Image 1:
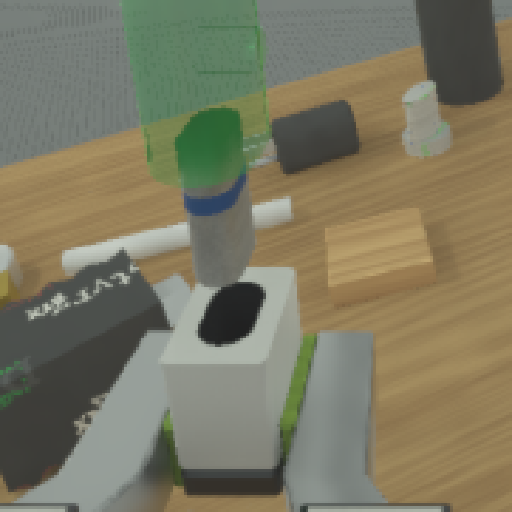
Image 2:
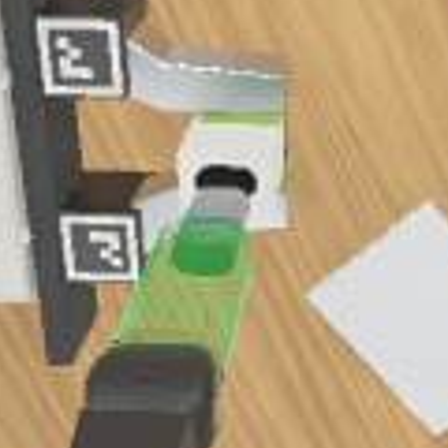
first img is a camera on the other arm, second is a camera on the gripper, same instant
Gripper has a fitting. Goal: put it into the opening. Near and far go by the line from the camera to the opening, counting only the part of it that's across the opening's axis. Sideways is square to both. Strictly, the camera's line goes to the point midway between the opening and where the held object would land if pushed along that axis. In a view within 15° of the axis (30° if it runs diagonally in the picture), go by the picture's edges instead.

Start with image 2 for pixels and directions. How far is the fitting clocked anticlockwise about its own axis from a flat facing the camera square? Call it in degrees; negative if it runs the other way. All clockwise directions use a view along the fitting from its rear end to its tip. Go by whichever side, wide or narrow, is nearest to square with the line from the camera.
+19
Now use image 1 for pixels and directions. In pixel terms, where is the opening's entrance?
[232, 312]
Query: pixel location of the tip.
[226, 261]
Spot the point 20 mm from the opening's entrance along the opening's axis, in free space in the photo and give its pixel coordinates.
[214, 182]
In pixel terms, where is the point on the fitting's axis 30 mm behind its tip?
[197, 47]
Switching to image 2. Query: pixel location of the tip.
[221, 202]
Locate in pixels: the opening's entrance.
[225, 182]
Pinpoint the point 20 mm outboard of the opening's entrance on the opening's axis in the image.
[206, 237]
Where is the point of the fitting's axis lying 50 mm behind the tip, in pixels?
[161, 377]
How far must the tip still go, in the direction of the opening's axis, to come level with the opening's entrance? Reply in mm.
7.8 mm
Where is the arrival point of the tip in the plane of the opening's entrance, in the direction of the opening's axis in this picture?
[228, 182]
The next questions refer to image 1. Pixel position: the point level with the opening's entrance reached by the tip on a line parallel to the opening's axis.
[233, 309]
